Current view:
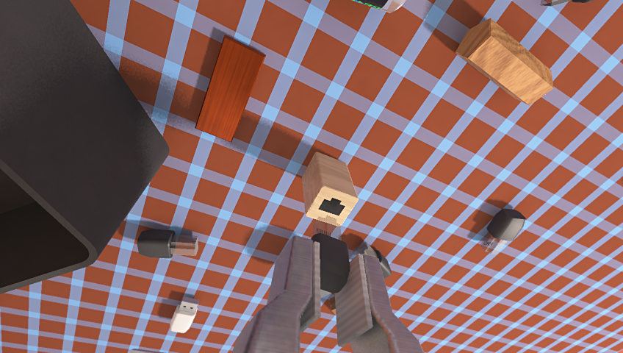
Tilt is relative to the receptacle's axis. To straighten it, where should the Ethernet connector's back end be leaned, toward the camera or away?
It should be leaned away from the camera.

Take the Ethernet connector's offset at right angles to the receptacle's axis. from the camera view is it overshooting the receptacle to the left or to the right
to the left

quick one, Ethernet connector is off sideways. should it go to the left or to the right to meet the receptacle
to the right

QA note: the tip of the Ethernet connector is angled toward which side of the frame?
Right

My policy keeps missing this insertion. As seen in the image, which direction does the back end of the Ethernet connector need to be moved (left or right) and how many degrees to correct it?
Right, 6 degrees

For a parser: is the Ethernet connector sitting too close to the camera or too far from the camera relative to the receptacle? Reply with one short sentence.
It is too far from the camera.

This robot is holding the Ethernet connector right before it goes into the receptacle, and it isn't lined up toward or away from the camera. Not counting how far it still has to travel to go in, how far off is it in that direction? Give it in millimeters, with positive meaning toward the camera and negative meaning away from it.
-3 mm
